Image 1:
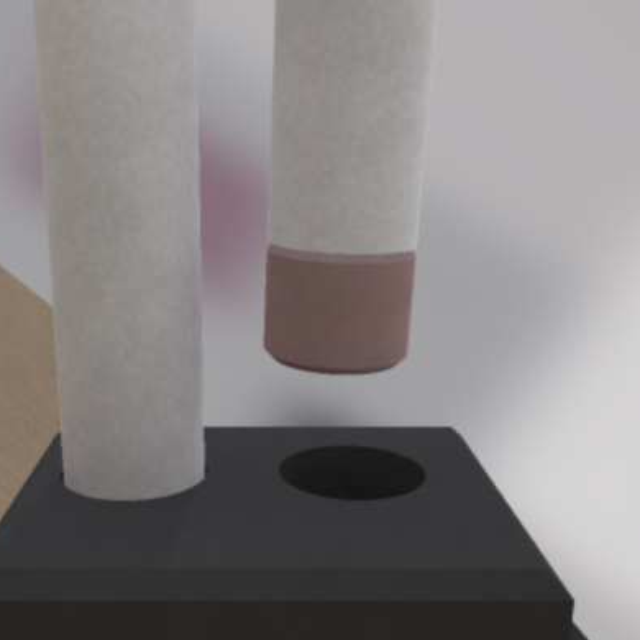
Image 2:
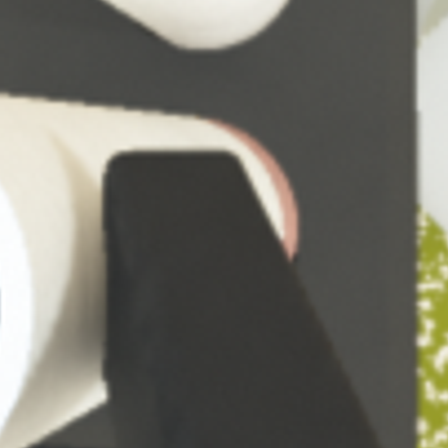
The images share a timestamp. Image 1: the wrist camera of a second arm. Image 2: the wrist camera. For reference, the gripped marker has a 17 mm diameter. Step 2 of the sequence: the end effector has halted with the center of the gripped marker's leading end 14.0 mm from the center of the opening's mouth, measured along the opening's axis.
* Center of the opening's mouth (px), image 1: [351, 470]
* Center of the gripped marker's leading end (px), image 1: [334, 356]
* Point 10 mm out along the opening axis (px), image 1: [354, 392]
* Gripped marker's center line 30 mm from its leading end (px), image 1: [350, 89]
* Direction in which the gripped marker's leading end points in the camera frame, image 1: [-0.03, 0.95, 0.31]
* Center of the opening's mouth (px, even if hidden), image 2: [194, 248]
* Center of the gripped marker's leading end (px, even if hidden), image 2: [195, 221]
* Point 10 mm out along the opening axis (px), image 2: [182, 249]
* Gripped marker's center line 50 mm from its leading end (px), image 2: [93, 242]
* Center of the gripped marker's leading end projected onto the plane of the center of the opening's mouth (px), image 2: [211, 222]
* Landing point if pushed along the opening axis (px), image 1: [331, 466]

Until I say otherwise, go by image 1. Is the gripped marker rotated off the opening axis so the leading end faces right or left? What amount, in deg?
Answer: Left, 2°

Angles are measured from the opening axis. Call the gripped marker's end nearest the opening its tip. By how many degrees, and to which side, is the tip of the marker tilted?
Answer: 2° to the left

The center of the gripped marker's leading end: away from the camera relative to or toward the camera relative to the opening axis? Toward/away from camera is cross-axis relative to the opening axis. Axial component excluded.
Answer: Away

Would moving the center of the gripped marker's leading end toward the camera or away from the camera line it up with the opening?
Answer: Toward

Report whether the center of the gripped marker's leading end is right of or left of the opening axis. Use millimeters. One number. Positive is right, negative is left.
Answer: -2.5

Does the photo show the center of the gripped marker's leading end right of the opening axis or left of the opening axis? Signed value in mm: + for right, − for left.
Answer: -2.5

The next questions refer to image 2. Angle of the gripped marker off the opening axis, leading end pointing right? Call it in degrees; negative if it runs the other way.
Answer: +2

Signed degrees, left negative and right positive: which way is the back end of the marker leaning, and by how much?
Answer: -2°
